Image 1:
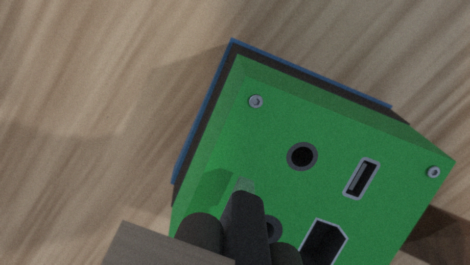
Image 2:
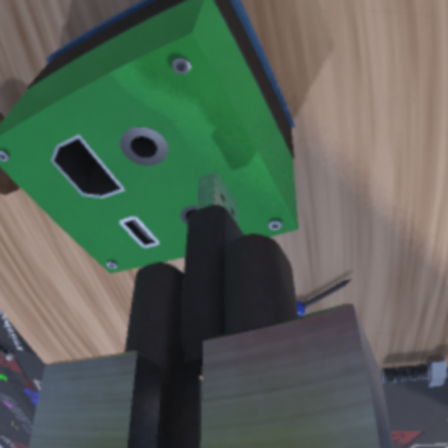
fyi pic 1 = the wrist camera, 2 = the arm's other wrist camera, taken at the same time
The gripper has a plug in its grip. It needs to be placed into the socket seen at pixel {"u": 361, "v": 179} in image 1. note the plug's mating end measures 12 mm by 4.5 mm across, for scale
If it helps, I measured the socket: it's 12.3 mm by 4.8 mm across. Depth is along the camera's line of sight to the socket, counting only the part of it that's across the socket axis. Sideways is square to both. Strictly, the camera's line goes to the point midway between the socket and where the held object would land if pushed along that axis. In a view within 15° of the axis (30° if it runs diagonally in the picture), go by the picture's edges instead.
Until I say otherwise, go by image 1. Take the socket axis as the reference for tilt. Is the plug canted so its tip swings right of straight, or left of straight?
Right
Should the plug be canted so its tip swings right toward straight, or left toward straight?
Left
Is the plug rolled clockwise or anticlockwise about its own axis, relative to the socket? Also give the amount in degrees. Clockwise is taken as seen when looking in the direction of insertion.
0 deg
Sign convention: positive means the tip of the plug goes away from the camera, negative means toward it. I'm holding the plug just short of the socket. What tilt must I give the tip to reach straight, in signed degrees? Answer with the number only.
-4
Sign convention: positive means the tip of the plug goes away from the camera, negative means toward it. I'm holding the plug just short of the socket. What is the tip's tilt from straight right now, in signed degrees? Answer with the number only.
4
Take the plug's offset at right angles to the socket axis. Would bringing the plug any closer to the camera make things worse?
Yes
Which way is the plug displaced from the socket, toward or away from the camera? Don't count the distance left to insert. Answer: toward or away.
toward
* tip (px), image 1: [238, 195]
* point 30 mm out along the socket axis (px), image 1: [403, 236]
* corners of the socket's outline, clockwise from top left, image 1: [364, 159], [377, 164], [358, 197], [345, 192]
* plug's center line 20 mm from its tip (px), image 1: [239, 234]
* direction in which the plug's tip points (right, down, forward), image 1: [0.00, -0.32, 0.95]
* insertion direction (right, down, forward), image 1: [-0.06, -0.36, 0.93]
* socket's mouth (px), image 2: [139, 232]
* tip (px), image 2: [218, 190]
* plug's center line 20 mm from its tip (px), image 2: [218, 257]
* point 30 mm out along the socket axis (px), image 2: [118, 316]
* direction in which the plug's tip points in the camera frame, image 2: [0.00, -0.69, 0.72]
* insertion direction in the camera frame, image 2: [0.08, -0.70, 0.71]
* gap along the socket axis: 8.9 mm
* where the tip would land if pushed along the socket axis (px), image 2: [221, 166]
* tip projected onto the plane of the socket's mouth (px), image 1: [236, 180]
